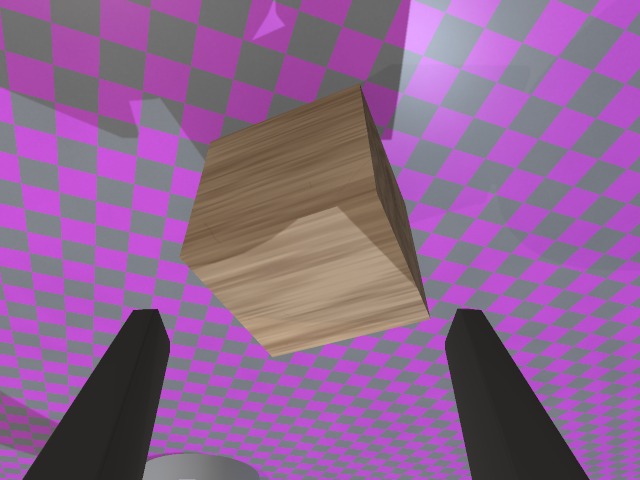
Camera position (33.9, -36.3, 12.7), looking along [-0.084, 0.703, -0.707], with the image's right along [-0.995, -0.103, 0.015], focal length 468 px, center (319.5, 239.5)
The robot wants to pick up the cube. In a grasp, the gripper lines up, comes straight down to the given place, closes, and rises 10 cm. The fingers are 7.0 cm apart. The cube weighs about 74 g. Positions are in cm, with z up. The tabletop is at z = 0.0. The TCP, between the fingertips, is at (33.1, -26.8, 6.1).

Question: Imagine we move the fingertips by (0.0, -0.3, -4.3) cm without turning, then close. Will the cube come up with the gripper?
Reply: Yes.

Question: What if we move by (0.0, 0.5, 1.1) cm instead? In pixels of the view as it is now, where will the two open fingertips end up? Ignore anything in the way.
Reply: (156, 377) and (454, 376)

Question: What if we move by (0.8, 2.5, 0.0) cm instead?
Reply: (145, 375) and (396, 374)
